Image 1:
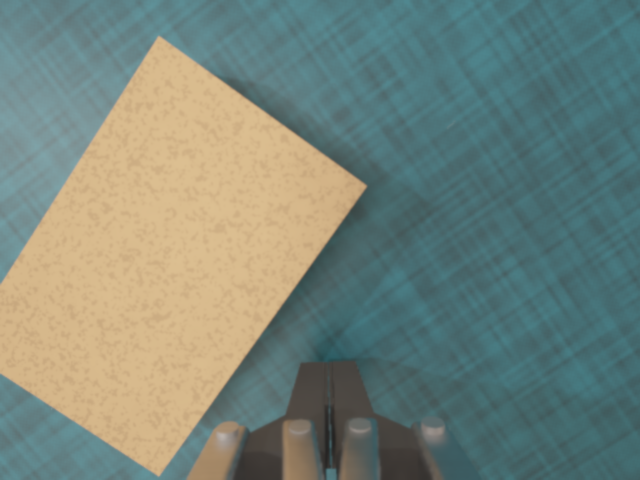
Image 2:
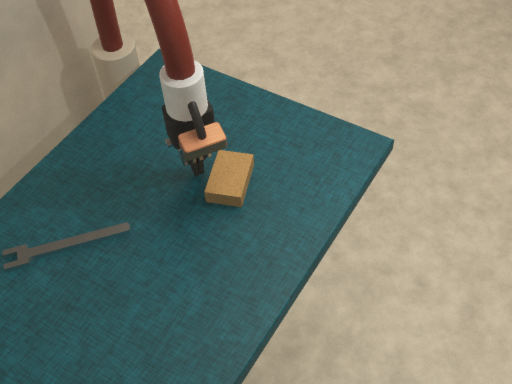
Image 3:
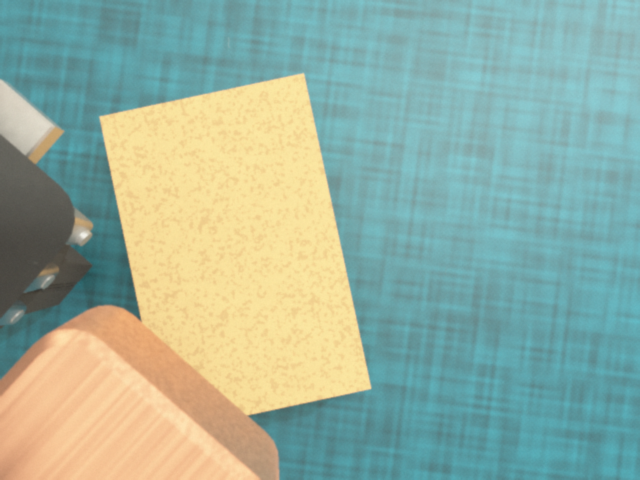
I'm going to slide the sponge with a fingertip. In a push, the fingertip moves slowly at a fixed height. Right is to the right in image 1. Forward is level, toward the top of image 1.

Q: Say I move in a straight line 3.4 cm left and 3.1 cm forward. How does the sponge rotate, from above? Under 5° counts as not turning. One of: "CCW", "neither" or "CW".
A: neither
